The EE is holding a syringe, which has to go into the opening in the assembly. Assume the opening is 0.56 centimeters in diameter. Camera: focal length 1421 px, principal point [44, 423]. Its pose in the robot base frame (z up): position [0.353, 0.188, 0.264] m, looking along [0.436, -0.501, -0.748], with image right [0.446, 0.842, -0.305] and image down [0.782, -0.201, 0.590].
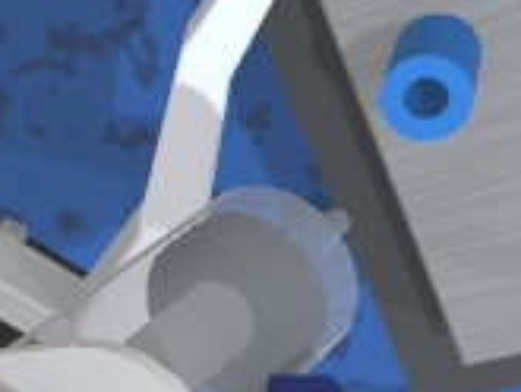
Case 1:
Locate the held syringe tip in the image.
[337, 220]

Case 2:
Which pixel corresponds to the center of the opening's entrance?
[426, 98]

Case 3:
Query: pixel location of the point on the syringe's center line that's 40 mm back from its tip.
[150, 373]

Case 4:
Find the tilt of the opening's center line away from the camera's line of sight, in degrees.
25°

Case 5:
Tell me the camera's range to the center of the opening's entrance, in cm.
18.9 cm

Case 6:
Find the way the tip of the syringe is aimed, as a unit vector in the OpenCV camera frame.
[0.60, -0.48, 0.64]

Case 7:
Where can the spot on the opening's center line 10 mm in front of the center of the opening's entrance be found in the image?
[417, 133]

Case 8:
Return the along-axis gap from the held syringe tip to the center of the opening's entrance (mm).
21.7 mm

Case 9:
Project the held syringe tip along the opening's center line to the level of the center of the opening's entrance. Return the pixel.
[363, 139]

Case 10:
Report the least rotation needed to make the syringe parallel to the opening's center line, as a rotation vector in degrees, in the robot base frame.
[-16, 10, 0]

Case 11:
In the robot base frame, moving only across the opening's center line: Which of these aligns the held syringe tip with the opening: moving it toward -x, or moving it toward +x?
-x

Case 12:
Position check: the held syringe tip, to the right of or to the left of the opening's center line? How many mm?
left, 6.3 mm

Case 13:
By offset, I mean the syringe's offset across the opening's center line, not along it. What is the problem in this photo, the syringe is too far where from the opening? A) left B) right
A

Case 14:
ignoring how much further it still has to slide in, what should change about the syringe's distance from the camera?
make it closer

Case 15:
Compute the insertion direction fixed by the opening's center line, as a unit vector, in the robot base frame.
[0.00, 0.00, -1.00]

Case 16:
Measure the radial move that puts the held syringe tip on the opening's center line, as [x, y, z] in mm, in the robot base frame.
[-2.7, 9.3, 0.0]
